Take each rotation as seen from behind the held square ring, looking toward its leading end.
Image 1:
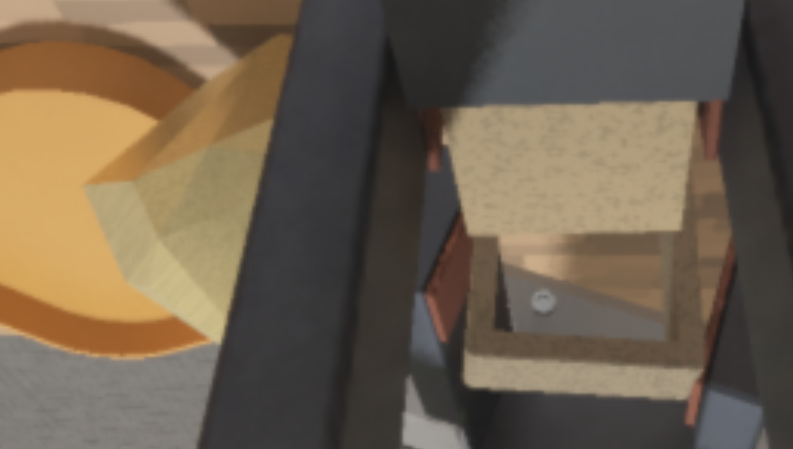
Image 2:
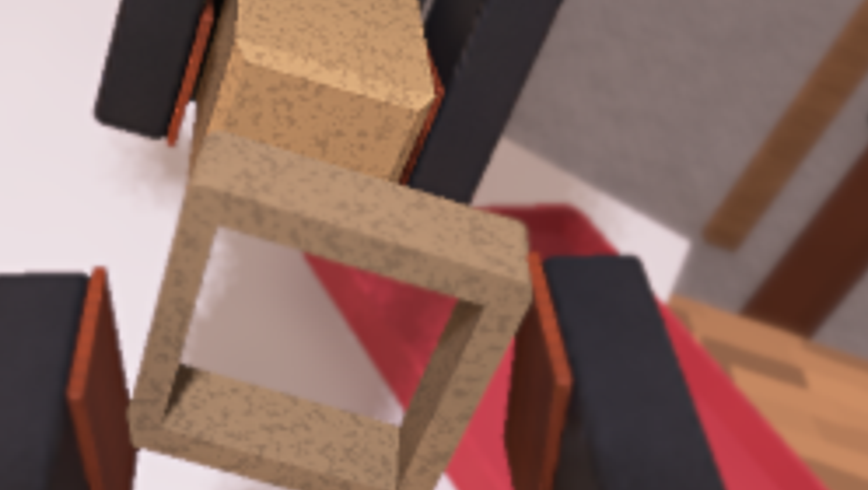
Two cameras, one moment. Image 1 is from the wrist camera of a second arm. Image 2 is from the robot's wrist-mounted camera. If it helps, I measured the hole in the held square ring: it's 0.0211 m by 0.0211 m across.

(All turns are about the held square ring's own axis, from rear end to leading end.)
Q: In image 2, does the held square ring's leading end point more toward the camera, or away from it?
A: away
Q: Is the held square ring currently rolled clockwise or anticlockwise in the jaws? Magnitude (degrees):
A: 18 degrees clockwise
